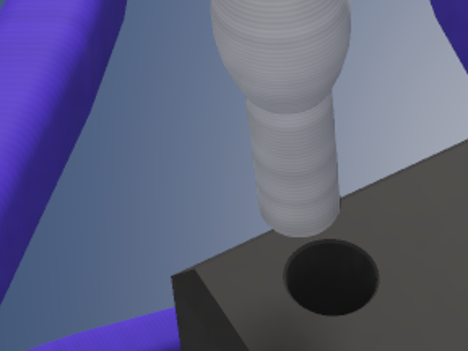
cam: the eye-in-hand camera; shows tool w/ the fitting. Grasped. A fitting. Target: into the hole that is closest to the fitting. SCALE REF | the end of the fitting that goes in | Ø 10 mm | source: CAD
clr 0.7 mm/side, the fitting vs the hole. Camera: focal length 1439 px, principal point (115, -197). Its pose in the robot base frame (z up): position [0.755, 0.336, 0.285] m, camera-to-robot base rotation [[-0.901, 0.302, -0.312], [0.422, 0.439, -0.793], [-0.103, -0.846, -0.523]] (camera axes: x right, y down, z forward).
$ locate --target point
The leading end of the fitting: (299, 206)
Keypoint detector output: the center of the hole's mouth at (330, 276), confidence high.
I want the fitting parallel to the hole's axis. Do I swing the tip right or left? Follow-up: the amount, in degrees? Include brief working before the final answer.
Tip at (299, 206)
30 mm back along its center line: (281, 26)
If it were straight, that would be at (288, 18)
The difference has a component of 6.4 px left
At about 9.07 px/mm, that's 6.4 / 9.07 = 0.7 mm
Its rear end leans asin(0.7 / 30) = 1° that way, so its tip points right
Answer: 1° left
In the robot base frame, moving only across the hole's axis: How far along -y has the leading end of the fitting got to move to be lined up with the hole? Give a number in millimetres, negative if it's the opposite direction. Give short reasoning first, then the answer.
Move right ≈ 3.4 mm, along [-0.87, 0.49, 0.01]
Move farther from the camera ≈ -0.6 mm, along [-0.49, -0.87, 0.01]
y: 3.4 × 0.49 + -0.6 × -0.87 = 2.2 mm
Answer: -2.2
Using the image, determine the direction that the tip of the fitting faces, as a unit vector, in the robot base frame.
[-0.05, -0.03, -1.00]
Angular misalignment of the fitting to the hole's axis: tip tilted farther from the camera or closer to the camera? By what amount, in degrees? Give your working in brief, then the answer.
If it were straight, the fitting would be seen about 42° from end-on
It's seen about 40° from end-on
Its rear end leans 42 - 40 = 2° closer to the camera, so its tip points farther from the camera
Answer: 2° farther
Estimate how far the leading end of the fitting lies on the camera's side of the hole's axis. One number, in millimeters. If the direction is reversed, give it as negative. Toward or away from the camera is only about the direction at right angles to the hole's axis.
-0.6
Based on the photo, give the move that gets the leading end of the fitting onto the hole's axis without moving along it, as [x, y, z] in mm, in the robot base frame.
[-2.7, 2.2, 0.0]
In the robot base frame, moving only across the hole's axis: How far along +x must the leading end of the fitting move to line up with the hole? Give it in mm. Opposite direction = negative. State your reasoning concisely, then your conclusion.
Move right ≈ 3.4 mm, along [-0.87, 0.49, 0.01]
Move farther from the camera ≈ -0.6 mm, along [-0.49, -0.87, 0.01]
x: 3.4 × -0.87 + -0.6 × -0.49 = -2.7 mm
Answer: -2.7
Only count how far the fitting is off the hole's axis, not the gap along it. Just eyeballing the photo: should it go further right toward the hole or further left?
It should go further right.
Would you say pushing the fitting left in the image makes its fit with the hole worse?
Yes
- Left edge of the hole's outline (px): (285, 277)
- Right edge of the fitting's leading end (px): (338, 204)
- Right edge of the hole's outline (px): (376, 276)
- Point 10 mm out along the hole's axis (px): (328, 221)
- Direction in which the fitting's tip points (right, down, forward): [0.14, 0.82, 0.56]
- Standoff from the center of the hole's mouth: 12.3 mm
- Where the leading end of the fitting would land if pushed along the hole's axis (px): (303, 273)
